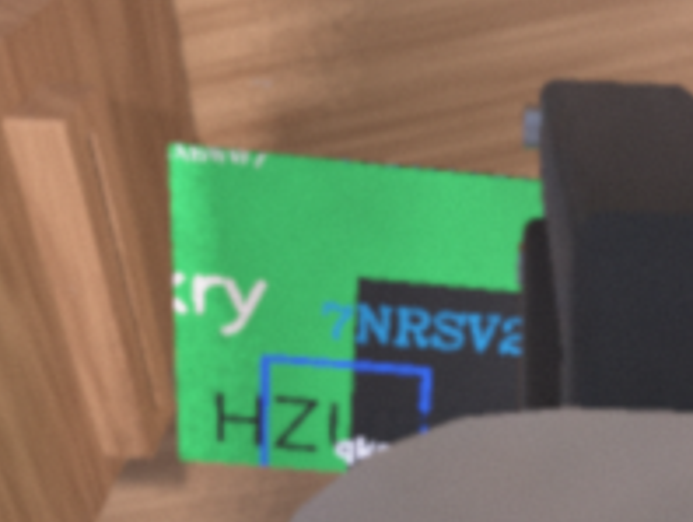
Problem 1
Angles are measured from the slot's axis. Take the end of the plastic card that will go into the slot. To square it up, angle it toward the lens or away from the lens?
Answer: Away from the lens

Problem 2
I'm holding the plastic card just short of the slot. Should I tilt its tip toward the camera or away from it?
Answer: Away from the camera.

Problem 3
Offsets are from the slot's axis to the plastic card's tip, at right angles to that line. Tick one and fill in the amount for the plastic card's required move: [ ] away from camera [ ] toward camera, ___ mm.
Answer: Away from camera, 4 mm

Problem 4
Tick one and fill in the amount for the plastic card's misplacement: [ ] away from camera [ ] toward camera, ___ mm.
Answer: Toward camera, 4 mm

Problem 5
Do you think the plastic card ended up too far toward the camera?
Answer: Yes

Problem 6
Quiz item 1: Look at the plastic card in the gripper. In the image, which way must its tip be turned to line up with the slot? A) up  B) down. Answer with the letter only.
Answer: B

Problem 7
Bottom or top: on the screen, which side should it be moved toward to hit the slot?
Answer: top
